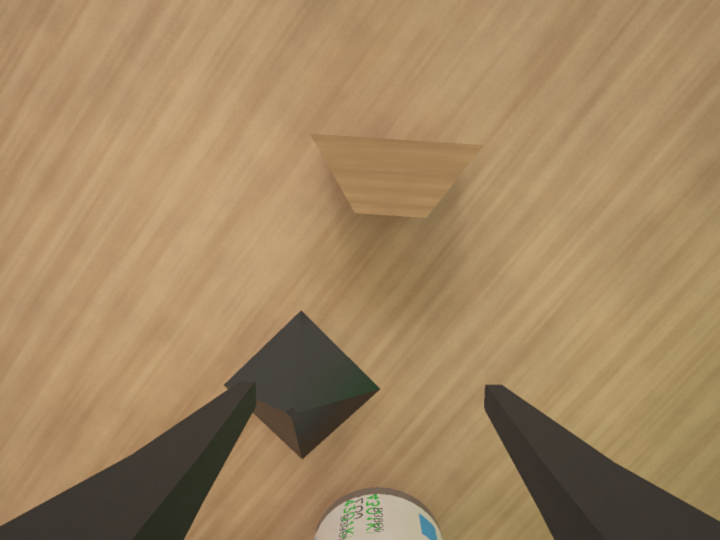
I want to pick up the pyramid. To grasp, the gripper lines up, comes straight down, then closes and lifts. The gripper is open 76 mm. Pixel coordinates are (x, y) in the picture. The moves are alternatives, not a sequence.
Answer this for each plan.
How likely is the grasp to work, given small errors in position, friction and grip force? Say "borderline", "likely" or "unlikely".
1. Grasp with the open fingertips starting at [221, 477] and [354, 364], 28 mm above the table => unlikely
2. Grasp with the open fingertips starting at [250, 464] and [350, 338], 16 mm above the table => unlikely
